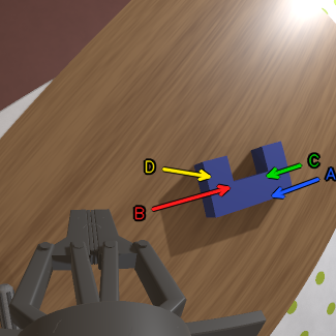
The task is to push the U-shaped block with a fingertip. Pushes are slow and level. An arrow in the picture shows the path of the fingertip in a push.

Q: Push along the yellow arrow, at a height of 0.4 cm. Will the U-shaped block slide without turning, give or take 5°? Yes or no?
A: Yes
